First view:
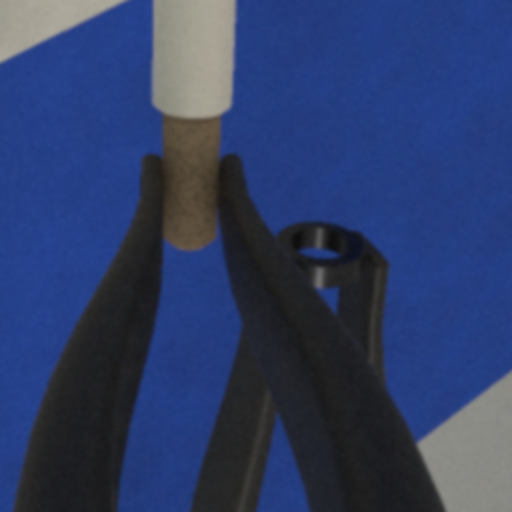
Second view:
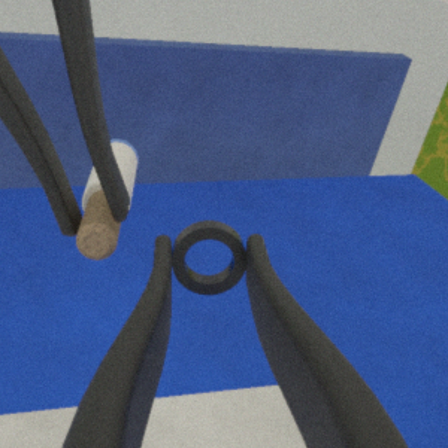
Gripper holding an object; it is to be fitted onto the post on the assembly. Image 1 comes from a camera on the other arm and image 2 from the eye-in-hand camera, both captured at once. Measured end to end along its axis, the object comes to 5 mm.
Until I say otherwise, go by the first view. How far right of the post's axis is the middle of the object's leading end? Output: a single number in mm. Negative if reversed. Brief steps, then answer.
Leading end at (320, 242), post at (188, 241)
Gap along the axis ≈ 5.9 mm
Pushed straight on, it lands at (322, 219)
Its miss has a component of 131.8 px right
Scale that way ≈ 4.64 px/mm
Offset = 131.8 / 4.64 = 28.4 mm
=> 28.4
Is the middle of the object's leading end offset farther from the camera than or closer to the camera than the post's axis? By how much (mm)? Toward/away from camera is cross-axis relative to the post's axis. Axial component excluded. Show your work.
The first view: leading end at (320, 242), post at (188, 241)
The second view: leading end at (208, 253), post at (95, 244)
Let g be the gap along the axis, d the offset away from the first view's camera, and s the offset to the right in the first view
s ≈ 28.4 mm
In the first view it looks -0.5 mm out along the axis: 0.86 g - 0.5 d + 0.04 s = -0.5
In the second view it looks -4.9 mm out along the axis: 0.43 g + 0.68 d - 0.59 s = -4.9
Solving: g = 6.0 mm, d = 13.6 mm
=> 13.6 mm farther
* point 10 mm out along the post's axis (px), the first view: (187, 281)
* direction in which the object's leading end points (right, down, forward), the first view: [0.01, -0.93, -0.37]
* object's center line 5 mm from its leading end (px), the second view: (209, 261)
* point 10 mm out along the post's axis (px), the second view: (91, 260)
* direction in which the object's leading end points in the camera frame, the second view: [0.00, -0.37, 0.93]
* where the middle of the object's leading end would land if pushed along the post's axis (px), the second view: (207, 244)
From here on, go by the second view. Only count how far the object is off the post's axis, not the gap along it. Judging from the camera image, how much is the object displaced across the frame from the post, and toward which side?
31.4 mm toward the right
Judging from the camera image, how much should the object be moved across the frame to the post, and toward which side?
31.4 mm toward the left
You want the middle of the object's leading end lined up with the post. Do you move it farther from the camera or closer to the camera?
farther
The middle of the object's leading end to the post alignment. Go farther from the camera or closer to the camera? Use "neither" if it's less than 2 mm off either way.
farther
